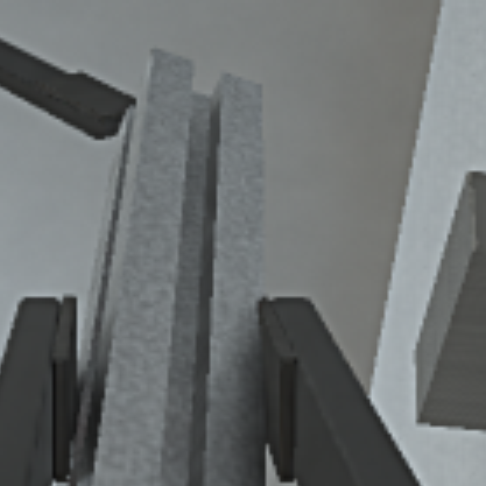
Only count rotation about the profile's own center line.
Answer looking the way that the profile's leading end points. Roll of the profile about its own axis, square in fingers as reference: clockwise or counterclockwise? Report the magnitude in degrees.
clockwise, 19°
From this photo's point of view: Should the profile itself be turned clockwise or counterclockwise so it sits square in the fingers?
counterclockwise
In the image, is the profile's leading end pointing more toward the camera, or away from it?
away
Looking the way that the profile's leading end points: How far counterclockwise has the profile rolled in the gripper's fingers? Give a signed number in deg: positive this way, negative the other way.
-19
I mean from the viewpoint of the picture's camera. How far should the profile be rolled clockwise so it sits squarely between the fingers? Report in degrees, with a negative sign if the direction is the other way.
-19
